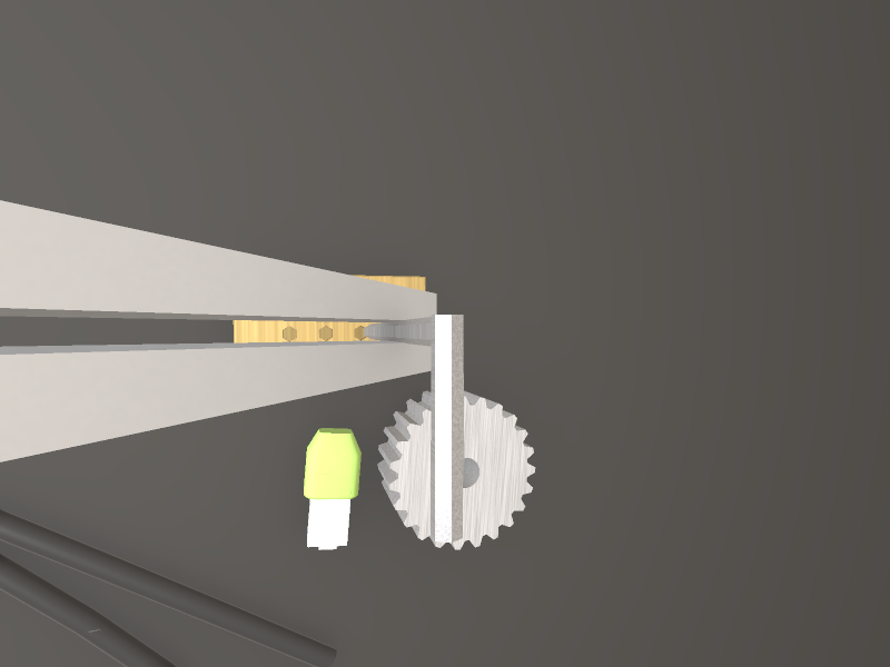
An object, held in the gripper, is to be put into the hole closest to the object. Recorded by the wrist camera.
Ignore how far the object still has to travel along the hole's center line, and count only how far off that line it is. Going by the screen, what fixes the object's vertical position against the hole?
Bring it lower

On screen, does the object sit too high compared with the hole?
Yes

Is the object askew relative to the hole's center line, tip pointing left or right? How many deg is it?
0 degrees
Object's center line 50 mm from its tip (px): [414, 331]
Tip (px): [371, 331]

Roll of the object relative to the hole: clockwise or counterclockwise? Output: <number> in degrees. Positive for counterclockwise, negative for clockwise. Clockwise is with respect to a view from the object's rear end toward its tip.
-1
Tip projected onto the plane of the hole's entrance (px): [357, 331]
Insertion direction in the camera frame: [-0.27, -0.01, 0.96]
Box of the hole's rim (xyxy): [354, 325, 367, 340]
